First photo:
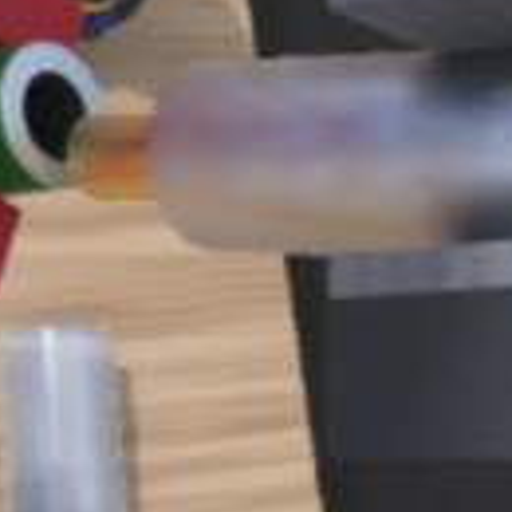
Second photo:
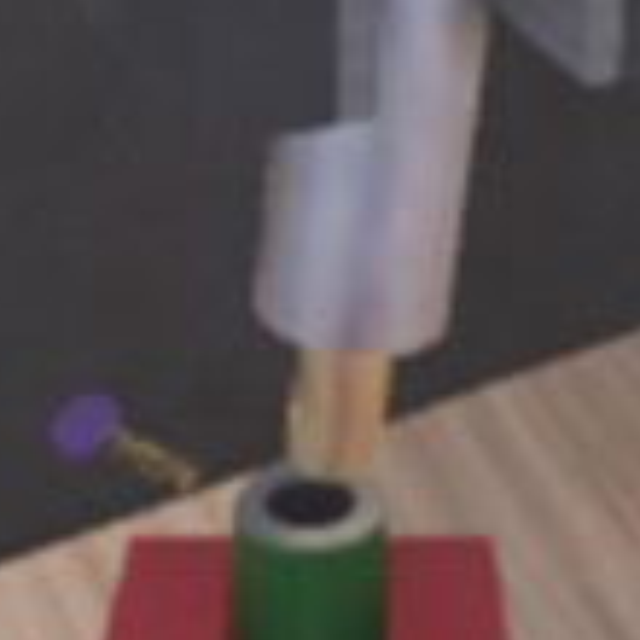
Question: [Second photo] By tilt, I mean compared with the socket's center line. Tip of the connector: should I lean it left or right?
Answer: Right.

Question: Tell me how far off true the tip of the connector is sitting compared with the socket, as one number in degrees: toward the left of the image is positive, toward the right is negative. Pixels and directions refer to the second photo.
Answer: 6.2°

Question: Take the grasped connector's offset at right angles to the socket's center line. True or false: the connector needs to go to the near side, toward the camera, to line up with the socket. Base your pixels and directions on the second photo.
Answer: True

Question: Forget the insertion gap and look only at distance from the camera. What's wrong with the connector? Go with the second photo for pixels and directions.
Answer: Too far from the camera.

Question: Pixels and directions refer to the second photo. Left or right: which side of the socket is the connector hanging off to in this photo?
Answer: right

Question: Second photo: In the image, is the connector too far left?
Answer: No
